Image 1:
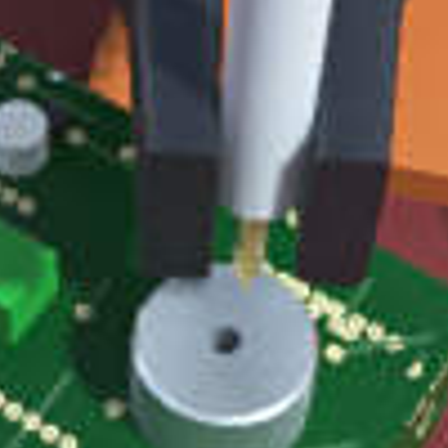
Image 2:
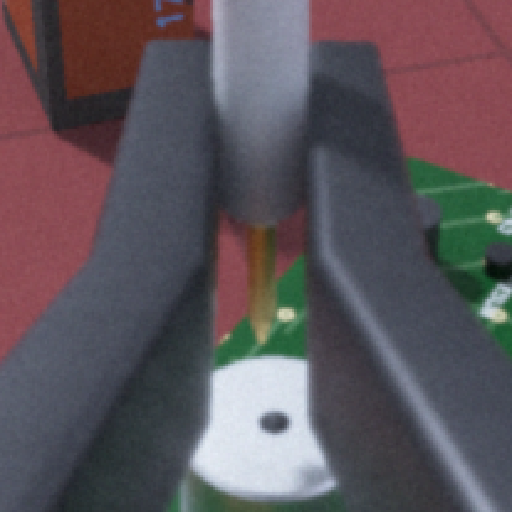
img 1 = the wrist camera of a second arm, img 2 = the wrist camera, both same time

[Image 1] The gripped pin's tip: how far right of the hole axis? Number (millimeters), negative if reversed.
+1

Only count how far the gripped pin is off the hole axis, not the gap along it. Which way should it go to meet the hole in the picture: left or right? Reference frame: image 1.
Left

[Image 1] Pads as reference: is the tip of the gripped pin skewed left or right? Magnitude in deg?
0 degrees

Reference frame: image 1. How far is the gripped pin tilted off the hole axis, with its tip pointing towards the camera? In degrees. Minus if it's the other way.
0
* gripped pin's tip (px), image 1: (245, 287)
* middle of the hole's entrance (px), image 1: (225, 340)
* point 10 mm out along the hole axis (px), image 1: (233, 275)
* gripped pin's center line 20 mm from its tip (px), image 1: (263, 136)
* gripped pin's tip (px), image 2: (261, 342)
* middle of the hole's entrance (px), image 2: (274, 422)
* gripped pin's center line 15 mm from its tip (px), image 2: (261, 186)
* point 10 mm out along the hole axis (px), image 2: (275, 328)
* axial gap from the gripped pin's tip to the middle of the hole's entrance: 8 mm
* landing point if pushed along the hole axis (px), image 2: (261, 421)
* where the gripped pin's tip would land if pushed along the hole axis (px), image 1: (238, 341)

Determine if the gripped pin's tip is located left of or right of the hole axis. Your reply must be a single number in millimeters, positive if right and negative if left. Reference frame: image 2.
-1

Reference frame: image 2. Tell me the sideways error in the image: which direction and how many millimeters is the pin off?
Left, 1 mm
